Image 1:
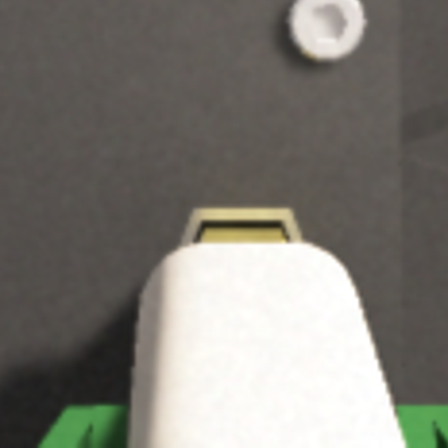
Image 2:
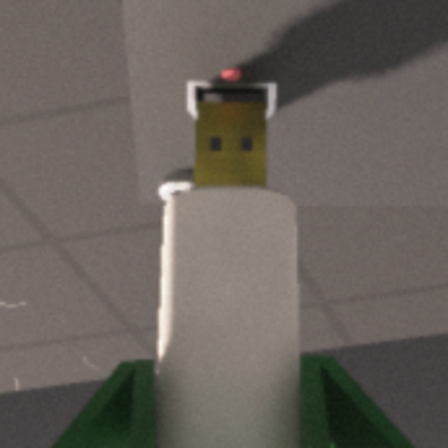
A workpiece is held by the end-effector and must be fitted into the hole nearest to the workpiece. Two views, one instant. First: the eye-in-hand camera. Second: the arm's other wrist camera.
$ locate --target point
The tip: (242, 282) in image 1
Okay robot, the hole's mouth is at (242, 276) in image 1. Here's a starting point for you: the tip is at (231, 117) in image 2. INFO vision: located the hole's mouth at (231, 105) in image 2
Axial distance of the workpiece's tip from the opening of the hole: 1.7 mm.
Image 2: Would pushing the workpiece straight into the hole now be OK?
Yes. It's lined up and straight, so slide it straight in.
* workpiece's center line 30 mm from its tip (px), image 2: (229, 367)
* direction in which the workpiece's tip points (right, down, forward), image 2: [0.00, -0.76, 0.65]
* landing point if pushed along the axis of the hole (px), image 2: (231, 105)
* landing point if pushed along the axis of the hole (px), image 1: (241, 275)
